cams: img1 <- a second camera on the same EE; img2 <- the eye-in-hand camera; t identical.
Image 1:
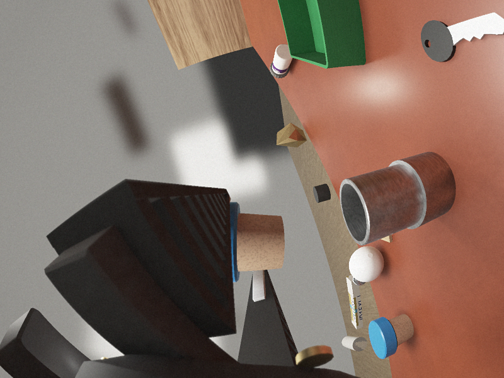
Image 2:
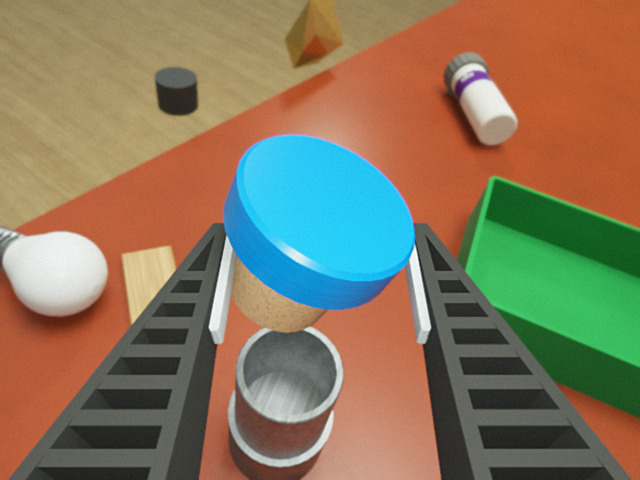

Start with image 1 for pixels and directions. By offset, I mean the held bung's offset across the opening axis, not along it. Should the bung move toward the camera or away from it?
toward
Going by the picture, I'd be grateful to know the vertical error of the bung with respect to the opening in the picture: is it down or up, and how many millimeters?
Down, 4.1 mm
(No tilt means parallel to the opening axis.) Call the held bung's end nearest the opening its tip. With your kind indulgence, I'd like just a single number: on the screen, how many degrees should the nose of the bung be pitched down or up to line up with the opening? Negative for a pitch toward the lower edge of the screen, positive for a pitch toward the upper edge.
+13°
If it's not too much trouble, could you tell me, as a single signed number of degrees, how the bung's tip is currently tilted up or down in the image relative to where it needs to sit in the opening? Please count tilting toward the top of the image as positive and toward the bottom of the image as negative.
-13°
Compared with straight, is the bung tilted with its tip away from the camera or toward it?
It's tilted with its tip away from the camera.
